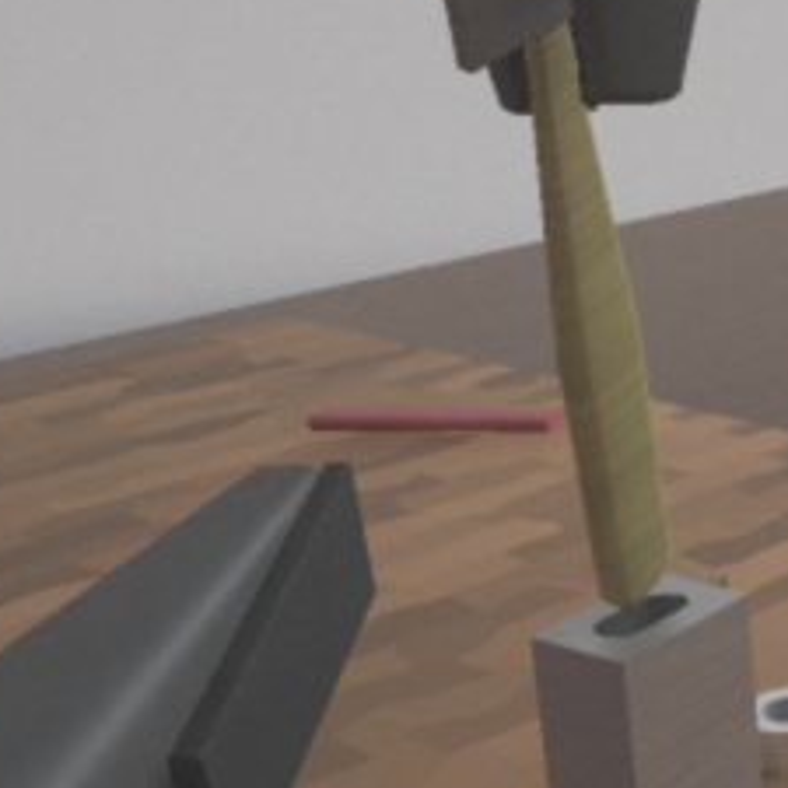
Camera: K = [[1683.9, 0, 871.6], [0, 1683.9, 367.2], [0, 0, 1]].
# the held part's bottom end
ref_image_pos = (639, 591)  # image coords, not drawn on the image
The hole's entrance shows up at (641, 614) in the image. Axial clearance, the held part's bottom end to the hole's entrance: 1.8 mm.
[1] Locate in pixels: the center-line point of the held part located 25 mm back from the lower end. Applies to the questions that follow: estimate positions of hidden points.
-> (619, 471)
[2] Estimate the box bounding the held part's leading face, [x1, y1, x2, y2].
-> [617, 572, 660, 609]
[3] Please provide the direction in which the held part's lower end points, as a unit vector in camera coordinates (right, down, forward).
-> [0.04, 0.81, 0.59]
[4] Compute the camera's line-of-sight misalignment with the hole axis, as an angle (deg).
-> 67
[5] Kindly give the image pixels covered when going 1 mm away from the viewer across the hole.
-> 2.5
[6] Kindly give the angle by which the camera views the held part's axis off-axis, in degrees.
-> 47
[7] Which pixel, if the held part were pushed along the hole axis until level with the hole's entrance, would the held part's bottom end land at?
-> (640, 601)
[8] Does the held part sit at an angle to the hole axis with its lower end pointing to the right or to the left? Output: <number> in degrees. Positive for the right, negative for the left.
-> 3
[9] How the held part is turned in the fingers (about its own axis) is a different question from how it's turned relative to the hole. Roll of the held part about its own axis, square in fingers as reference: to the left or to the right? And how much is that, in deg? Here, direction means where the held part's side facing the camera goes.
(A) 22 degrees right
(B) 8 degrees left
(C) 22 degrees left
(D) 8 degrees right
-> D
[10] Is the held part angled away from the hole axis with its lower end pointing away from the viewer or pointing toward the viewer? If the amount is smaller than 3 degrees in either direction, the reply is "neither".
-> away
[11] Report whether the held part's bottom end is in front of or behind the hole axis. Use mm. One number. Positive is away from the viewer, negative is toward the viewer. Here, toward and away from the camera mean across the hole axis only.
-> 5.7
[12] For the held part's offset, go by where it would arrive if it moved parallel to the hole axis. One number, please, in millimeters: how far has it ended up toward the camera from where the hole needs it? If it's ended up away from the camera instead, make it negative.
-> -5.7 mm
